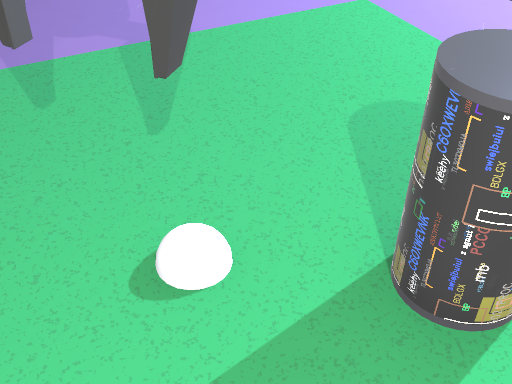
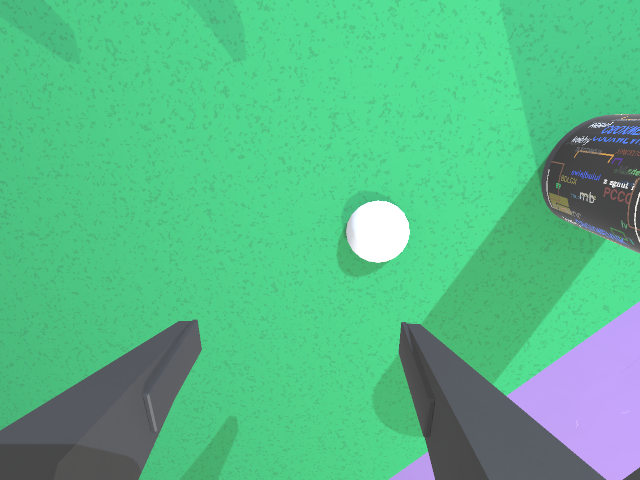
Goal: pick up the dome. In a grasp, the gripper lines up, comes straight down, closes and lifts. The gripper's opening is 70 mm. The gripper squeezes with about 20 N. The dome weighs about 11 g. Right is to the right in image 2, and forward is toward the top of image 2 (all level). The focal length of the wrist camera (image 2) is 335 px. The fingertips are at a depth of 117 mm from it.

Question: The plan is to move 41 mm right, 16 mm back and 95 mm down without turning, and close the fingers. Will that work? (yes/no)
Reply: no

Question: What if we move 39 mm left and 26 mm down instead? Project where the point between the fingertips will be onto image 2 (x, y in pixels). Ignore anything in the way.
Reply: [213, 297]

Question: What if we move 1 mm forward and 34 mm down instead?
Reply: [305, 286]
